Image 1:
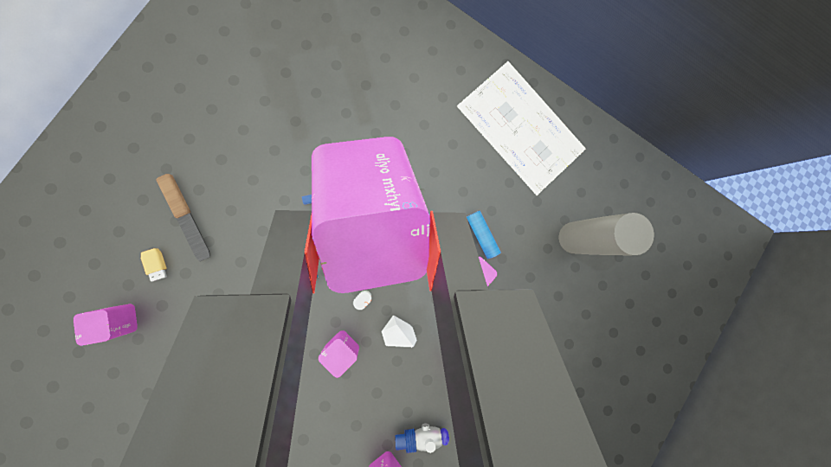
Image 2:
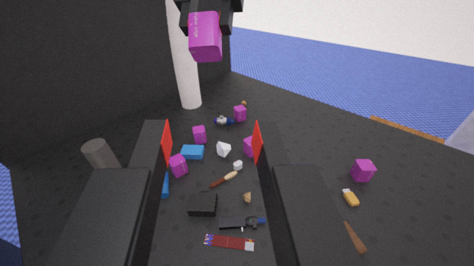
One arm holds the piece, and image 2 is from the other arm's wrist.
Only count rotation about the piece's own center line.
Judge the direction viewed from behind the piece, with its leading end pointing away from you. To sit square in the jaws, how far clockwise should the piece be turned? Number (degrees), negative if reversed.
6
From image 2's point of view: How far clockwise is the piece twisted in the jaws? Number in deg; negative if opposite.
6
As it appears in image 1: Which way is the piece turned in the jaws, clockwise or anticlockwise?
anticlockwise
